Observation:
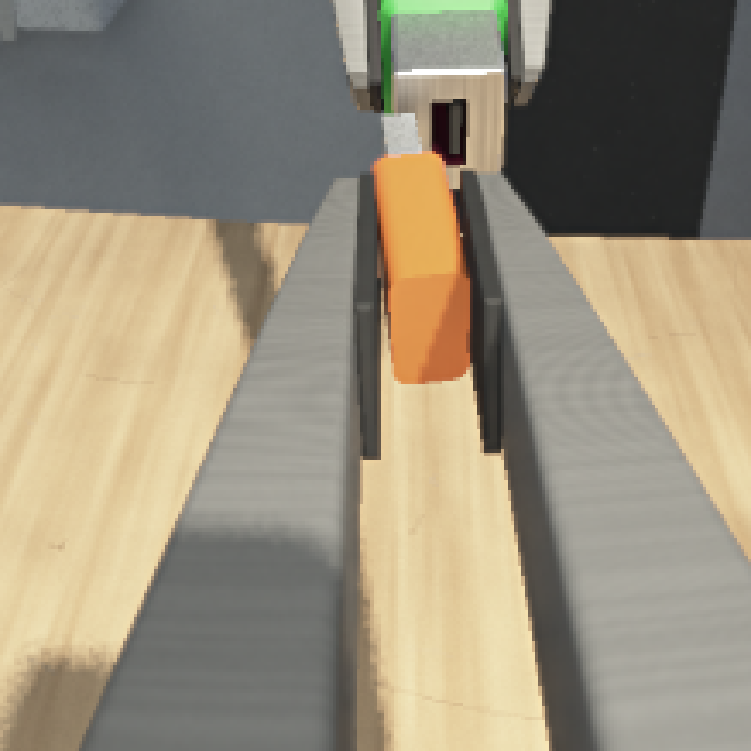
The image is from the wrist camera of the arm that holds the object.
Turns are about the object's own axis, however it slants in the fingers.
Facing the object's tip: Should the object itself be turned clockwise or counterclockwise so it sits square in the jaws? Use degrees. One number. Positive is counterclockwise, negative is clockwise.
0
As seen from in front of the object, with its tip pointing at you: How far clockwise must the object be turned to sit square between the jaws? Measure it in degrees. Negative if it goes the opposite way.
0
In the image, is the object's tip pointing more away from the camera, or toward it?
away
